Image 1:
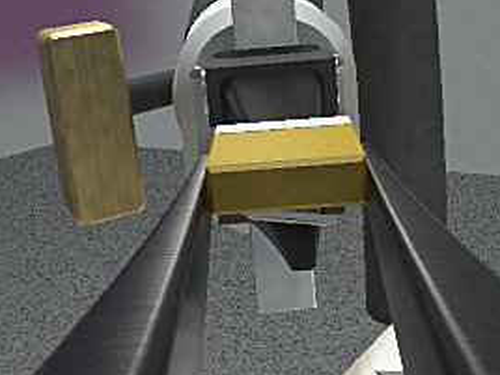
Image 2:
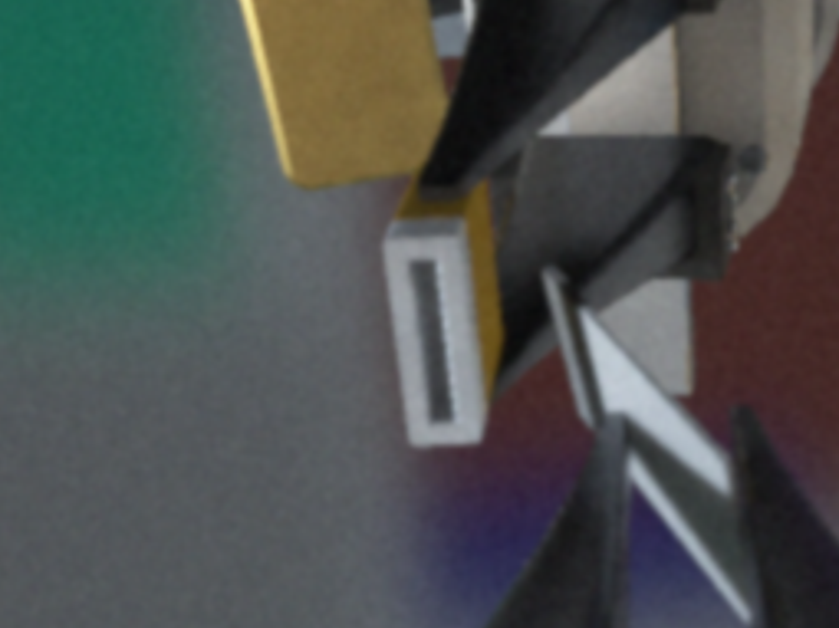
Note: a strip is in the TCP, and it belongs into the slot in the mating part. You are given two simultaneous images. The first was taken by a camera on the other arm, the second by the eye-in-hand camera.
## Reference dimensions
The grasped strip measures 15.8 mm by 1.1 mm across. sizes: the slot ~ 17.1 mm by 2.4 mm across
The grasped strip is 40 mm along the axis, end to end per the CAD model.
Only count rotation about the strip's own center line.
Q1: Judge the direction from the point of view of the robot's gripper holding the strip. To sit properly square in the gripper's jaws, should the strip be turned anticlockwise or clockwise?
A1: Clockwise
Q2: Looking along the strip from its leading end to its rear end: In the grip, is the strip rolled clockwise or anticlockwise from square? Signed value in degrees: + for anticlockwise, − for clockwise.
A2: -9.2
